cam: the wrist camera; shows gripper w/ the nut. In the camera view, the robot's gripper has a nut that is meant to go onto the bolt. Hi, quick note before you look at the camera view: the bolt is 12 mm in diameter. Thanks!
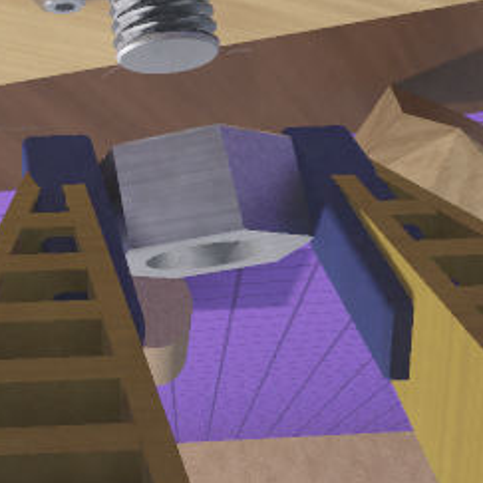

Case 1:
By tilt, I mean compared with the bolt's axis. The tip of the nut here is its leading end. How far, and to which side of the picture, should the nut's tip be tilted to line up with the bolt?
3.0° to the right
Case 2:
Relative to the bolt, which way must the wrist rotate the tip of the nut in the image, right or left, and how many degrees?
Right, 3.0 degrees
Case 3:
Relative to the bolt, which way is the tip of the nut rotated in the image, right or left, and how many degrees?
Left, 3.0 degrees
